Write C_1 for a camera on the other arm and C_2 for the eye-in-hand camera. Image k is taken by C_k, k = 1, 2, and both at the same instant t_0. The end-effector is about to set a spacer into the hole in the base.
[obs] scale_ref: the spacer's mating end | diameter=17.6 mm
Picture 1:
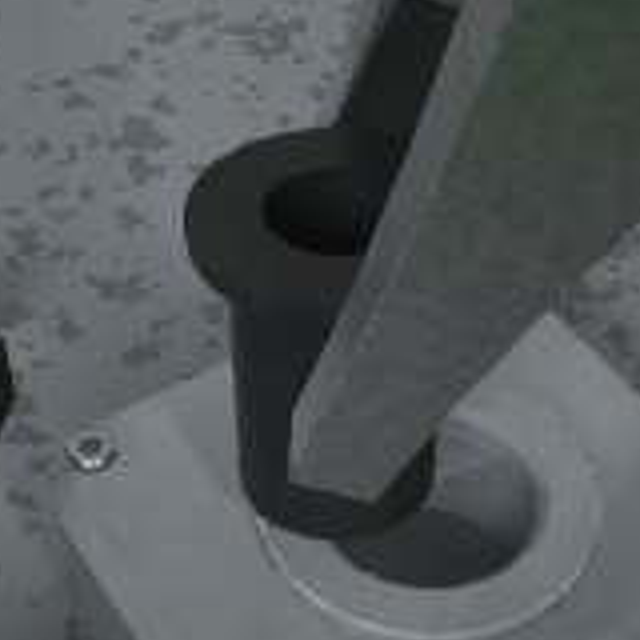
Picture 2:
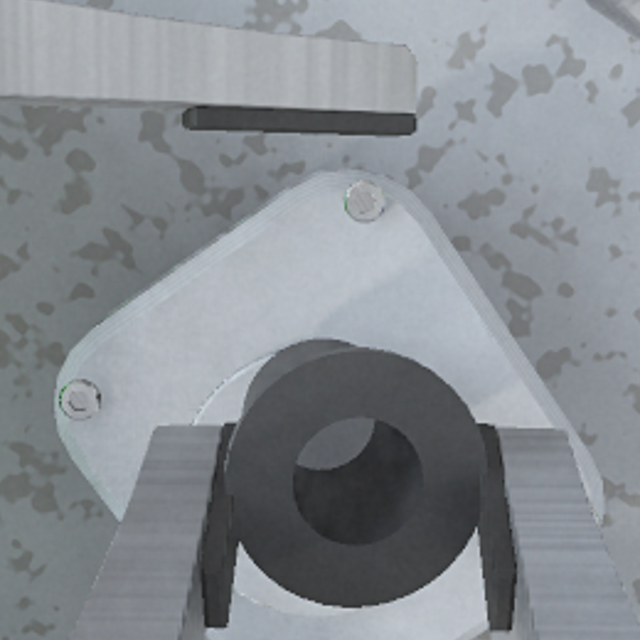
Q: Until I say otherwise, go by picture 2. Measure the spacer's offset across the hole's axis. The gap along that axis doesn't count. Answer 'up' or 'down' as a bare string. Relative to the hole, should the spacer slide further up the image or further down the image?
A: down
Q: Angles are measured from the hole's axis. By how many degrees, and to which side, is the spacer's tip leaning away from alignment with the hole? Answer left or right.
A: 5 degrees, left
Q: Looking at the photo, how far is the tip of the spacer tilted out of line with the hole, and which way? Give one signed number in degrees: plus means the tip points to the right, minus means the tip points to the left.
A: -5°
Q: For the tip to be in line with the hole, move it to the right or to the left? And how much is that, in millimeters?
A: 0 mm
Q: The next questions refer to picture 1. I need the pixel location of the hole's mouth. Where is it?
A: (429, 490)
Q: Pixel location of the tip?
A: (337, 467)
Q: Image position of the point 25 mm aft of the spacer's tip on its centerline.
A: (338, 242)
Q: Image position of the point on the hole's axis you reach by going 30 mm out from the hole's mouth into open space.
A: (447, 241)
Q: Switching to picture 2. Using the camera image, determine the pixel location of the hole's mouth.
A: (317, 485)
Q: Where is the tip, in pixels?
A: (322, 417)
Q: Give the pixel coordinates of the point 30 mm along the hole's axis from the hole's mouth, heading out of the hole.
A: (326, 569)
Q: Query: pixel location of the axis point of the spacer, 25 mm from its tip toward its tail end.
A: (353, 473)
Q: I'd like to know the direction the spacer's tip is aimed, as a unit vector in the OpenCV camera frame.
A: [-0.13, -0.22, 0.97]
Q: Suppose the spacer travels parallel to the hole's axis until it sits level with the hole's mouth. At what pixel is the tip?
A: (321, 413)
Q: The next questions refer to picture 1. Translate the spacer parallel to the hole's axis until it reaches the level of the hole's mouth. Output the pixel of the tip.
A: (337, 485)
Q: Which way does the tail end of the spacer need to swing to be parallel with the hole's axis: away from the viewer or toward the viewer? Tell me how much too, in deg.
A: Toward, 5°
